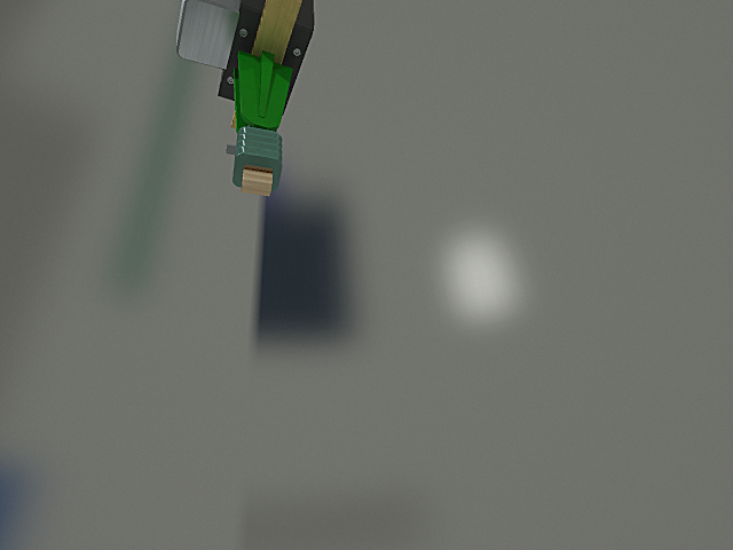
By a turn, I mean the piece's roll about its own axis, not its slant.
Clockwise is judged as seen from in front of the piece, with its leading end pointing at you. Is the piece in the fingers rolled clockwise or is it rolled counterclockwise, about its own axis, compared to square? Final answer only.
Counterclockwise
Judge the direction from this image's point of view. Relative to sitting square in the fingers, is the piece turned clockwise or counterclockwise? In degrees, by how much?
Counterclockwise, 7.3°
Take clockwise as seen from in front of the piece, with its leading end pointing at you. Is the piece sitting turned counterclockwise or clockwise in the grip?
Counterclockwise
